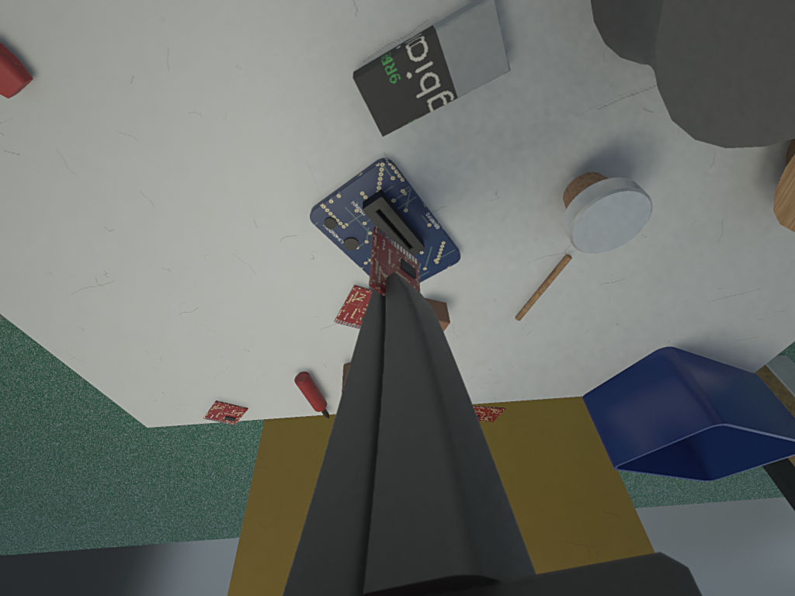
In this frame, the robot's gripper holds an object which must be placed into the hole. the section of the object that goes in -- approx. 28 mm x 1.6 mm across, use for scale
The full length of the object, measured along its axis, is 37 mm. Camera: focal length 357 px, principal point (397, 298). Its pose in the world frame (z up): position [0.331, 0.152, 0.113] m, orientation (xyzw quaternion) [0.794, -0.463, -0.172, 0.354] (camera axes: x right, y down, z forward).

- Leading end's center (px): (396, 244)
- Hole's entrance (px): (395, 230)
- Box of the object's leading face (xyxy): [373, 225, 418, 262]
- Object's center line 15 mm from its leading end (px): (396, 266)
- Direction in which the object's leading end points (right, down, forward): [0.00, -0.72, 0.69]
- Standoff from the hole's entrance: 13.9 mm
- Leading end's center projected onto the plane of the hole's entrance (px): (395, 227)

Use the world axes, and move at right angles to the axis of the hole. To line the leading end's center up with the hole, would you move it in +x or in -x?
-x

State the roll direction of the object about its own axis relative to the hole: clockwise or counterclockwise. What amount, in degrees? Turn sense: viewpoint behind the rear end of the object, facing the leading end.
Counterclockwise, 9 deg

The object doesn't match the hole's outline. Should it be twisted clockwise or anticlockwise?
clockwise

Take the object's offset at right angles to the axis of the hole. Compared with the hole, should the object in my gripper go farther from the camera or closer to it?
It should go farther from the camera.

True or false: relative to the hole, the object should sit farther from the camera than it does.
True

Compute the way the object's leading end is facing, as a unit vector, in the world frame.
[0.03, -0.05, -1.00]

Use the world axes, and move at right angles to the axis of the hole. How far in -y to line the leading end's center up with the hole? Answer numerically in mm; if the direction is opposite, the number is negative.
1.1

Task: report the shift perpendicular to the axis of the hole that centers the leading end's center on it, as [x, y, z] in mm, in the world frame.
[-1.8, -1.1, 0.0]

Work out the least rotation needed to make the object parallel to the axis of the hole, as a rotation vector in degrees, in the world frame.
[3, 2, 0]

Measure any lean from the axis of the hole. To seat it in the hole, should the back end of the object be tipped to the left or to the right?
right
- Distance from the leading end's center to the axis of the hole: 2.1 mm
